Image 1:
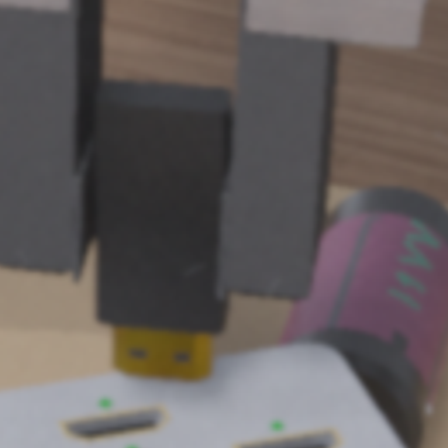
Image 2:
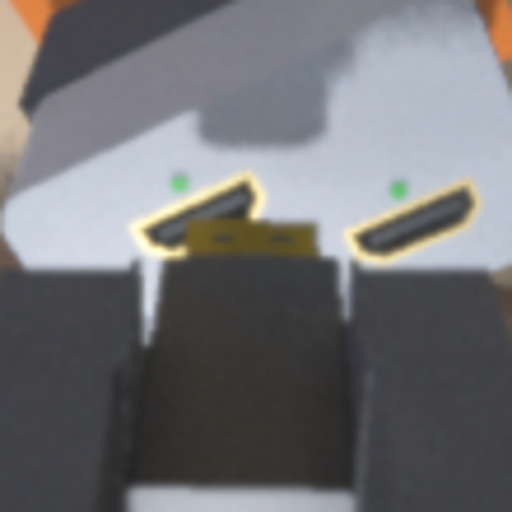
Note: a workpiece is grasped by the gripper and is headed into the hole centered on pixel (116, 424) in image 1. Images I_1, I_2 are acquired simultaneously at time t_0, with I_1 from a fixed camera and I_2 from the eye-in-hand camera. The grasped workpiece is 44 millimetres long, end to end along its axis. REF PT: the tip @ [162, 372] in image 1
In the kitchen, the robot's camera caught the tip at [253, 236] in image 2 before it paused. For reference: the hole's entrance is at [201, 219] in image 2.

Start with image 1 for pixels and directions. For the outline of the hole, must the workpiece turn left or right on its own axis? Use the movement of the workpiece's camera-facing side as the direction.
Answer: right

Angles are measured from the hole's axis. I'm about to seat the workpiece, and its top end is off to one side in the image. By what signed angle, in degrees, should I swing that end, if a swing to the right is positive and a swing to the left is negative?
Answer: 2°

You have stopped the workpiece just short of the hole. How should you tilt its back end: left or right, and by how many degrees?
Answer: Right, 2°

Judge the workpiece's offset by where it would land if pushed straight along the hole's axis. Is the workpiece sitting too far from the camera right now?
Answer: Yes

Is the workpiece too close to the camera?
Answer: No.
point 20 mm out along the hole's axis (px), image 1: [120, 304]
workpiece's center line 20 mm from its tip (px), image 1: [163, 249]
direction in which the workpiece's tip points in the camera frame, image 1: [-0.01, 0.82, 0.58]
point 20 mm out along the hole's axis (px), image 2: [196, 319]
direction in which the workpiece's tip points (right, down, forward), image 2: [0.03, -0.60, 0.80]
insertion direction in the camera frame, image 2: [0.00, -0.60, 0.80]
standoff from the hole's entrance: 8.0 mm
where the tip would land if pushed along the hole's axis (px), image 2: [252, 200]
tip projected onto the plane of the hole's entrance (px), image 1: [160, 419]

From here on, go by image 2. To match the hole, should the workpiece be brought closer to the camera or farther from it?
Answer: Farther
